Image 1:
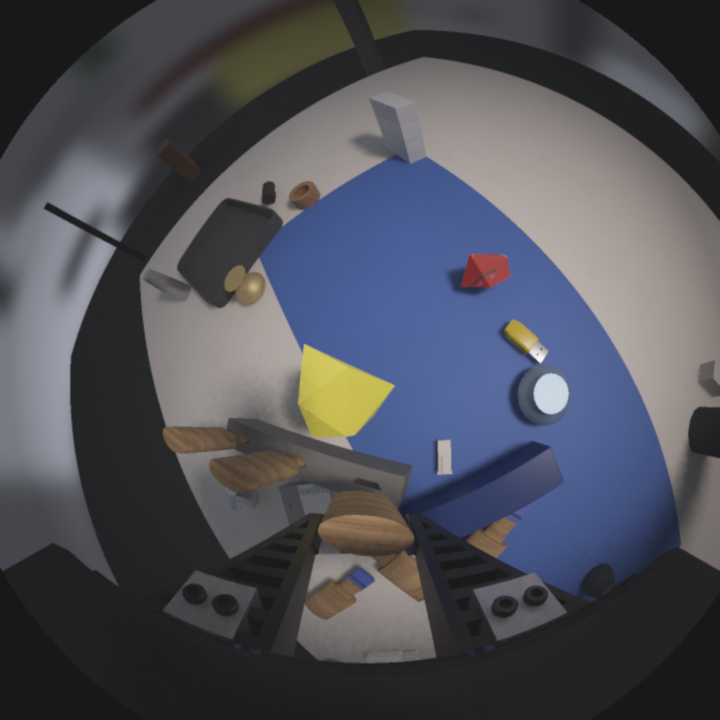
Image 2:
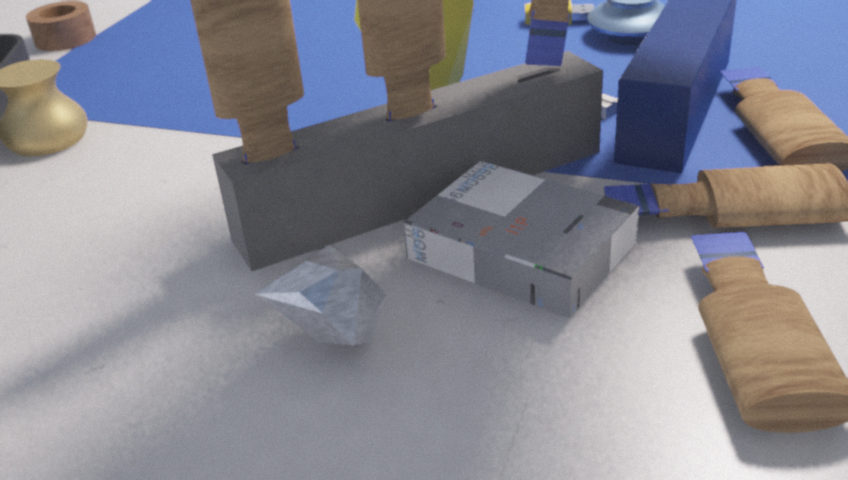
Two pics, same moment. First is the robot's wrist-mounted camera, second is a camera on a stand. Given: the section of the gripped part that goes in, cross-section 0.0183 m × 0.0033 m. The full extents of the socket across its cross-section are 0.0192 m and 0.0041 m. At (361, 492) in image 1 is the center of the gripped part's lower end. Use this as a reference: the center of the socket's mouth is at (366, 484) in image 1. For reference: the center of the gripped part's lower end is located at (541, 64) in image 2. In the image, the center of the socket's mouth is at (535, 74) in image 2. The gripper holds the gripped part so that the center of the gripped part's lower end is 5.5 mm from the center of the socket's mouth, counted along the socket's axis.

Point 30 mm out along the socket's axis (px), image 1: (349, 497)
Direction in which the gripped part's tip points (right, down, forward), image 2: [-0.11, 0.95, 0.29]
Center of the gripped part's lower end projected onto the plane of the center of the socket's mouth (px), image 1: (364, 489)
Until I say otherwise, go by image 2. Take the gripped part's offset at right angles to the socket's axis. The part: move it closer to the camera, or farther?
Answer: Farther
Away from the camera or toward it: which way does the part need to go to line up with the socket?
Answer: away
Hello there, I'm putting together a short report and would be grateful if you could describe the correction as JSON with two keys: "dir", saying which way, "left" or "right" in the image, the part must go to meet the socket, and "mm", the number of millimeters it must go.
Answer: {"dir": "left", "mm": 2}
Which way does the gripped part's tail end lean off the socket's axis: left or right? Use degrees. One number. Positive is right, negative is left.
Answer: 8
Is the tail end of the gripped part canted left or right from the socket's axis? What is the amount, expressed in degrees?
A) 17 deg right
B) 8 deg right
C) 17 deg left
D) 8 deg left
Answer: B
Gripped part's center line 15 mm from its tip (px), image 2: (547, 24)
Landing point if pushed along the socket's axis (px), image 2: (541, 78)
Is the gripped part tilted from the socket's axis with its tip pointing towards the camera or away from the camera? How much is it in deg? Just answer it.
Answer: Towards, 19 deg
